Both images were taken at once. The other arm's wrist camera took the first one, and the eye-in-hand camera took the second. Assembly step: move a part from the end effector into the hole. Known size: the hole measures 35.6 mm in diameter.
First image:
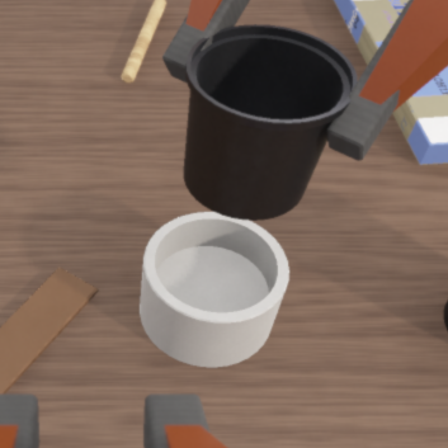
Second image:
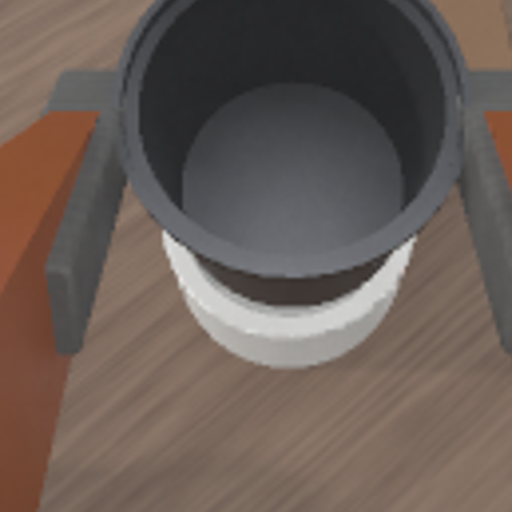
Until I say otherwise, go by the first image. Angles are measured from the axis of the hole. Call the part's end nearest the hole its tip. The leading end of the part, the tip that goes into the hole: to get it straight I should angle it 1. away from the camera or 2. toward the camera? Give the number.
1

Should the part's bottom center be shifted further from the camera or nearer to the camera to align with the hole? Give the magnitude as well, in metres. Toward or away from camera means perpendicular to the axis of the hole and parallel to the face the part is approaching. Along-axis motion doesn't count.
0.0066 m nearer

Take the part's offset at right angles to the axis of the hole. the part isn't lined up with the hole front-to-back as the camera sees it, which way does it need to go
forward, toward the camera

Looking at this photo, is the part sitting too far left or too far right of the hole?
It's sitting too far right.

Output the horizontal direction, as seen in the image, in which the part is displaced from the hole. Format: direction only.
right
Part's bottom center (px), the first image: (243, 177)
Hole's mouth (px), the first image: (215, 263)
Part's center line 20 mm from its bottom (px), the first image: (260, 112)
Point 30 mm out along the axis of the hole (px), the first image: (232, 186)
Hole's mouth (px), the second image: (289, 204)
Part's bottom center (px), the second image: (292, 186)
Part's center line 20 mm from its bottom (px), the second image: (292, 131)
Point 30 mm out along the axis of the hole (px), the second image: (288, 130)
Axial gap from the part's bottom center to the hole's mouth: 0.0275 m
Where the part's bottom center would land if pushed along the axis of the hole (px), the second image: (292, 246)
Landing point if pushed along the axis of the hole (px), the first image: (227, 248)
